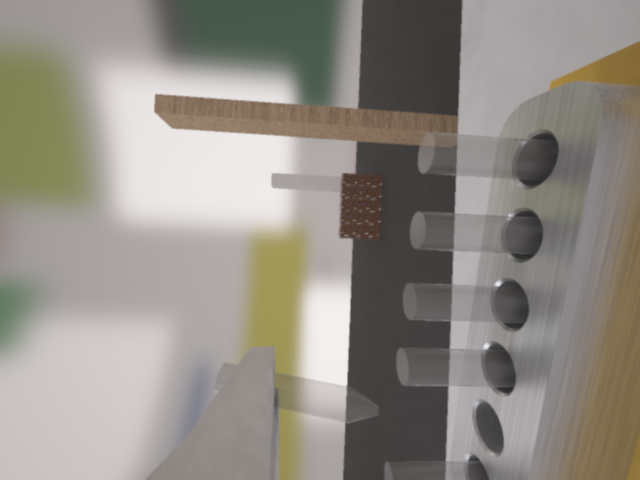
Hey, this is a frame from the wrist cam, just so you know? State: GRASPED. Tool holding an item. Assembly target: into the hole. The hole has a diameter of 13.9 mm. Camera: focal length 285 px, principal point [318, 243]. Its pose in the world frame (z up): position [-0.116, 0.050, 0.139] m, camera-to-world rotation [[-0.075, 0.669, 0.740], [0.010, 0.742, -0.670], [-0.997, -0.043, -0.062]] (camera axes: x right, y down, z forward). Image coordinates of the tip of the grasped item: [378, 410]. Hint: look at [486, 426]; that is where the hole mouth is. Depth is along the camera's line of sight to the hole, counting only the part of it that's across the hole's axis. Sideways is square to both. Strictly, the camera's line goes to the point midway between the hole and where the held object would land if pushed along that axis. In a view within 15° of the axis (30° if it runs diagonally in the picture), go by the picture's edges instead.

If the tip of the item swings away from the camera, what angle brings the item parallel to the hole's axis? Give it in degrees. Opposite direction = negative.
+4.0
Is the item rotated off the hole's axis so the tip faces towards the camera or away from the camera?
towards
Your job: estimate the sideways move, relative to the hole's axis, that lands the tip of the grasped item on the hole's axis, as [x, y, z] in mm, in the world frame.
[-2.3, 4.8, 0.0]
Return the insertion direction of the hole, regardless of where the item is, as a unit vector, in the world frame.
[0.00, 0.00, -1.00]
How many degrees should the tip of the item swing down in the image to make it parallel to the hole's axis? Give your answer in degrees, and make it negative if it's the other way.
-10.1
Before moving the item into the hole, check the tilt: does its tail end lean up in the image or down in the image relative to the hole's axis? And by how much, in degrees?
10.1 degrees up
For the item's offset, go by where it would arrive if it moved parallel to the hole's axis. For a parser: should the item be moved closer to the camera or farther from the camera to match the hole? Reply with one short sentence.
It should be moved closer to the camera.
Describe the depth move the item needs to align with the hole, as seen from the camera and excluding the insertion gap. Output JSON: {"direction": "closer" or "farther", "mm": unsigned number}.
{"direction": "closer", "mm": 3.1}
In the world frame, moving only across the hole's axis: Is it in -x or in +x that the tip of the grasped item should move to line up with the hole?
-x
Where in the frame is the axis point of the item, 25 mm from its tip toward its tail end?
[303, 395]
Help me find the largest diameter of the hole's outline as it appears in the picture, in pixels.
54
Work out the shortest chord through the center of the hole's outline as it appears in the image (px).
24
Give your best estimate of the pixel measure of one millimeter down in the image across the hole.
3.8
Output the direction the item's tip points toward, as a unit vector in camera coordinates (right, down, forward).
[0.98, 0.16, -0.09]
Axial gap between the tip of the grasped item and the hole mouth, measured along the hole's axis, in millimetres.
33.9 mm
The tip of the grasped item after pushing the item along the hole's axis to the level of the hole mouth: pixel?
[477, 411]
